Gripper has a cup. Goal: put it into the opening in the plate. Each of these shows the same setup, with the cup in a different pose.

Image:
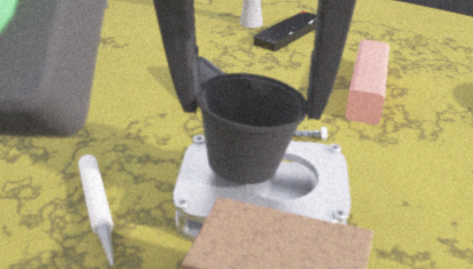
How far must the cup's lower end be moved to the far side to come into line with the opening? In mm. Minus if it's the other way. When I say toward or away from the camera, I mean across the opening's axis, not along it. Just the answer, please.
-2.2
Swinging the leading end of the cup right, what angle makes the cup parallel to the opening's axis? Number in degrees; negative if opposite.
6.4
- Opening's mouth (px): (280, 174)

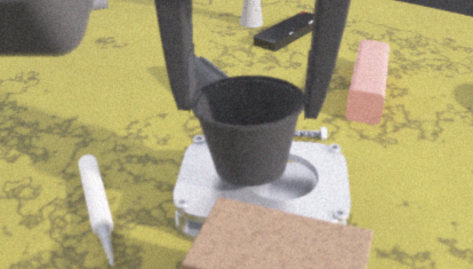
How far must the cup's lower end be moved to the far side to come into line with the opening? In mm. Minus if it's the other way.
1.3
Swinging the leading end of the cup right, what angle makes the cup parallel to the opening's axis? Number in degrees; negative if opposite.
-3.3
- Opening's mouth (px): (280, 174)

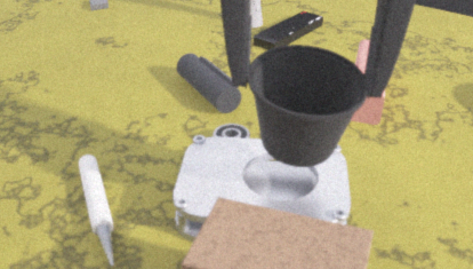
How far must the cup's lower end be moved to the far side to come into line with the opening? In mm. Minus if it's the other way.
1.1
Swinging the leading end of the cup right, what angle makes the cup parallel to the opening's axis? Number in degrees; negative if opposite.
3.2
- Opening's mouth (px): (280, 174)

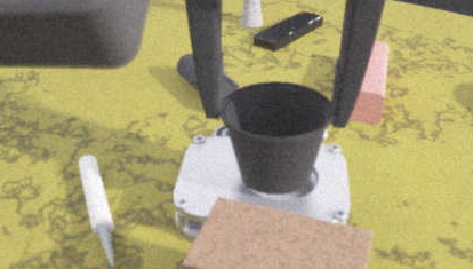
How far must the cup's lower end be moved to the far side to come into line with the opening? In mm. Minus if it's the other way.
2.0
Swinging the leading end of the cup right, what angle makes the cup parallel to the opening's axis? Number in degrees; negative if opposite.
-2.1
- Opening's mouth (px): (280, 174)

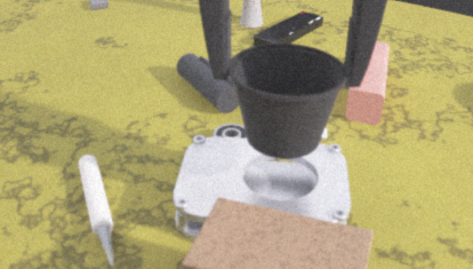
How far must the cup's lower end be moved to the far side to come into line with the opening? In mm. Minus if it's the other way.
0.0
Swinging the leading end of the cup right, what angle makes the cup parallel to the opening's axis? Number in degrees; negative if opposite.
0.0
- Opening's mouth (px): (280, 174)

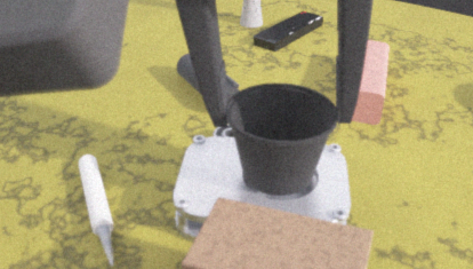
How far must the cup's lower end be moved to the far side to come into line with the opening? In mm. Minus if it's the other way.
-0.6
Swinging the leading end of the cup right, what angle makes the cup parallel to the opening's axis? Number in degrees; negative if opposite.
0.0
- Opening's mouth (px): (280, 174)

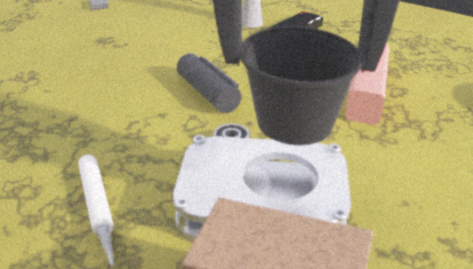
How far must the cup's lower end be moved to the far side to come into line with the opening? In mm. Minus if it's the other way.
1.1
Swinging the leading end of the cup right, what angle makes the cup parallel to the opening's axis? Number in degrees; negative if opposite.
0.4
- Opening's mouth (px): (280, 174)

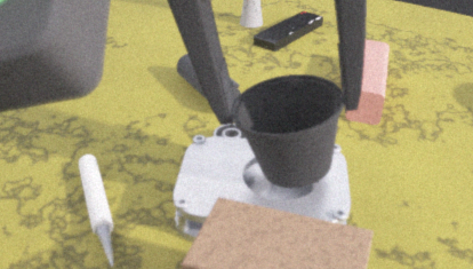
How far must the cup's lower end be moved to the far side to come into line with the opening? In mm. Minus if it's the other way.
-2.8
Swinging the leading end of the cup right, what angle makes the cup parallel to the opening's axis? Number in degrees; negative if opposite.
-11.2
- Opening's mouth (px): (280, 174)
